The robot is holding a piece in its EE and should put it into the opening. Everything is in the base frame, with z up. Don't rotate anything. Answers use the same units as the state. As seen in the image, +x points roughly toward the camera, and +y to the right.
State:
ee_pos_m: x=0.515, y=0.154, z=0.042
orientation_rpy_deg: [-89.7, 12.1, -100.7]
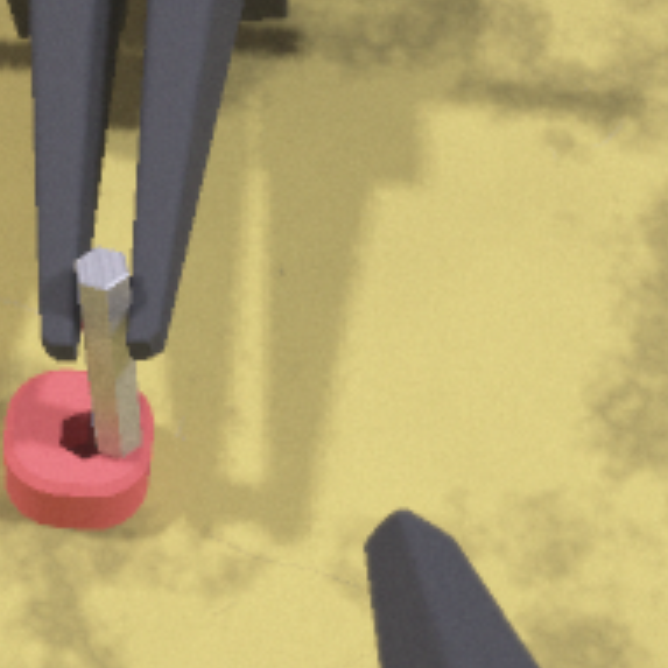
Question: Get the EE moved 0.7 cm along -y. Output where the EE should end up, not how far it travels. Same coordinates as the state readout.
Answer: x=0.515, y=0.147, z=0.042

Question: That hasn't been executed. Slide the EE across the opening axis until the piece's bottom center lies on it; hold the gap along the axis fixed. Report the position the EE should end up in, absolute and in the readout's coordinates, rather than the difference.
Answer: x=0.514, y=0.150, z=0.042
